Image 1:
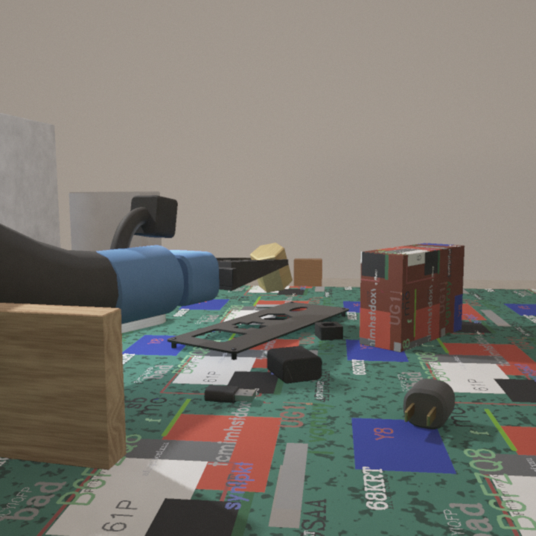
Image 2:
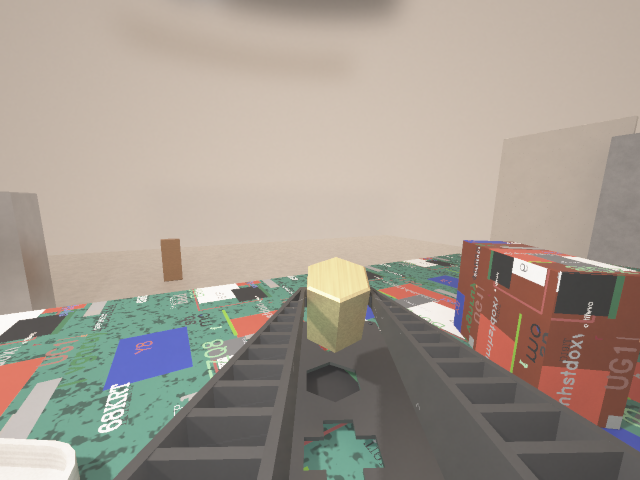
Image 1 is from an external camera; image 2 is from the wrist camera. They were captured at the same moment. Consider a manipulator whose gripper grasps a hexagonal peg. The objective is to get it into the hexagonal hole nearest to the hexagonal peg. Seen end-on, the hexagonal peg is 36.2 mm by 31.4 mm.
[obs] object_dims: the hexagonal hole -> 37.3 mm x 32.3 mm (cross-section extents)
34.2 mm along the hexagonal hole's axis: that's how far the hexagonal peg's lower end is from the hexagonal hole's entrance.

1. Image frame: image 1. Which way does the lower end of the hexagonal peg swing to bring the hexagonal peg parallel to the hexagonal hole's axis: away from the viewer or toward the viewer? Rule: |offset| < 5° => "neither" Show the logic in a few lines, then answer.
If it were straight, the hexagonal peg would be seen about 81° from end-on
It's seen about 62° from end-on
Its back end leans 81 - 62 = 19° toward the viewer, so its lower end points away from the viewer
Answer: toward
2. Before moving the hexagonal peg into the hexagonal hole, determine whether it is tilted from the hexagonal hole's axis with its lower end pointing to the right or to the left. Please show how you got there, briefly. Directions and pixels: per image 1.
Lower end at (276, 284)
30 mm back along its center line: (269, 259)
If it were straight, that would be at (276, 256)
The difference has a component of 6.6 px to the left
At about 0.96 px/mm, that's 6.6 / 0.96 = 6.9 mm
Its back end leans asin(6.9 / 30) = 13° that way, so its lower end points to the right
Answer: right
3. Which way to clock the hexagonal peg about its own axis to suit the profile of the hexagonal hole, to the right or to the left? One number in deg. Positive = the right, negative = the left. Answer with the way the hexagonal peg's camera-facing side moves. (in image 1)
2
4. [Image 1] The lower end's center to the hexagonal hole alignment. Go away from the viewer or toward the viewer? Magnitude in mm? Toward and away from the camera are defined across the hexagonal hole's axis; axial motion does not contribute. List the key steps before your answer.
Image 1: lower end at (276, 284), hexagonal hole at (275, 316)
Image 2: lower end at (333, 327), hexagonal hole at (332, 379)
Let g be the gap along the axis, d the offset away from image 1's camera, and s the offset to the right in image 1
s ≈ 0.8 mm
In image 1 it looks 33.7 mm out along the axis: 0.98 g + 0.21 d = 33.7
In image 2 it looks -0.3 mm across the axis (right is positive): -0.64 d + 0.77 s = -0.3
Solving: g = 34.1 mm, d = 1.4 mm
Answer: 1.4 mm toward
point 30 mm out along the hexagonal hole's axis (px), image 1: (275, 288)
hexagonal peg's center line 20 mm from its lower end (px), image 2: (335, 304)
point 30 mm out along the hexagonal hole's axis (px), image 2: (333, 335)
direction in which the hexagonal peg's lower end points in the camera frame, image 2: [-0.03, 0.83, 0.56]
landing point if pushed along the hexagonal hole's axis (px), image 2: (331, 378)
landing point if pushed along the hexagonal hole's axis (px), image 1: (276, 316)
